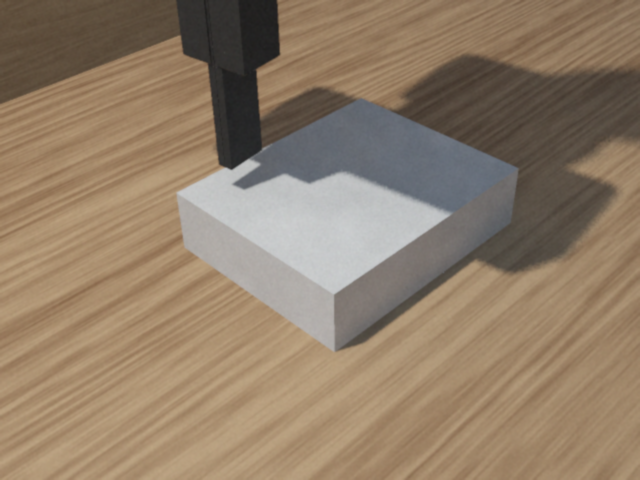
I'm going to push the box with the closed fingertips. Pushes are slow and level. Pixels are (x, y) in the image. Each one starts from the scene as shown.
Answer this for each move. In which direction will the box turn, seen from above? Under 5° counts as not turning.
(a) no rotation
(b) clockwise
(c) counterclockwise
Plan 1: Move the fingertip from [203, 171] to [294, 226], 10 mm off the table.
c
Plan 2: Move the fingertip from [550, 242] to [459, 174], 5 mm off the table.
c
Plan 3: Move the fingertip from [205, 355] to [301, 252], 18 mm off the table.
a
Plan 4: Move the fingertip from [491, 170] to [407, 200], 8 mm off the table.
a
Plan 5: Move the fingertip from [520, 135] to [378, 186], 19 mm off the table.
a
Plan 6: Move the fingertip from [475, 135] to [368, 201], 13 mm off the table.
a
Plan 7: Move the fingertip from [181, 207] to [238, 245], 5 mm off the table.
c
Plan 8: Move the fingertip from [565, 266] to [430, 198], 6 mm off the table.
c
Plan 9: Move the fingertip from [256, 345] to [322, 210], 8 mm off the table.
b
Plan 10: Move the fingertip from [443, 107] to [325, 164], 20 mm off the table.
c
